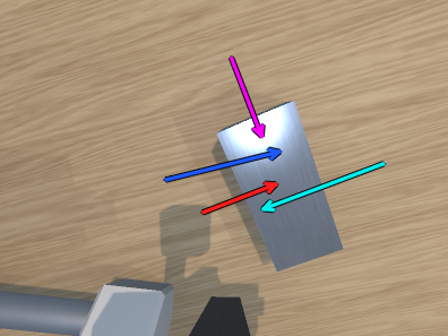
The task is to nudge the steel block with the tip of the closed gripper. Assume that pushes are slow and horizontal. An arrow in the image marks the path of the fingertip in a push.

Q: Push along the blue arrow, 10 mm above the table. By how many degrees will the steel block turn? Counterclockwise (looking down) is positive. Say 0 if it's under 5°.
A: -39
